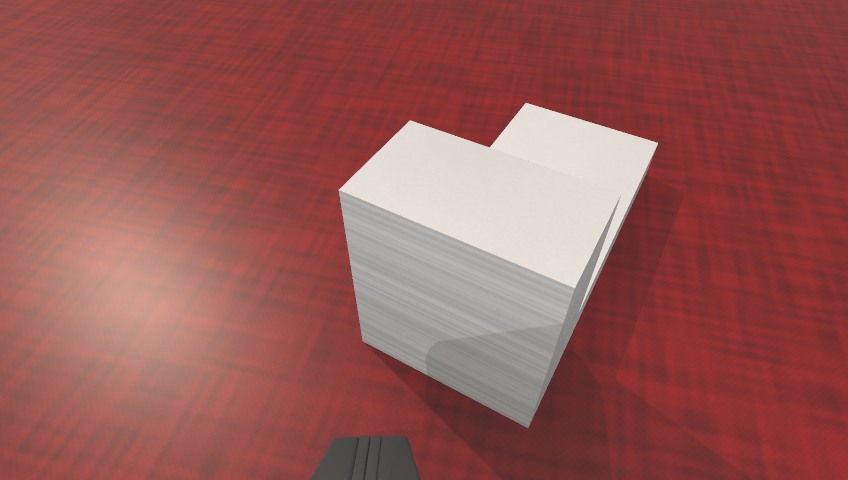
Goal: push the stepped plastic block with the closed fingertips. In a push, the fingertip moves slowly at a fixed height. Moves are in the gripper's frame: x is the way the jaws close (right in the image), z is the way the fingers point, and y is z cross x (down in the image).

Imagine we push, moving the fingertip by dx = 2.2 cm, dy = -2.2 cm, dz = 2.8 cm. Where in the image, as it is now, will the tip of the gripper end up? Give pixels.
(463, 302)

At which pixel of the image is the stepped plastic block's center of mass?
(508, 240)

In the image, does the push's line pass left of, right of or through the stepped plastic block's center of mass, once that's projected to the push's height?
Through it

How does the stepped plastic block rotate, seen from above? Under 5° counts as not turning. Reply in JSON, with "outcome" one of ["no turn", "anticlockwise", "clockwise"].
{"outcome": "no turn"}
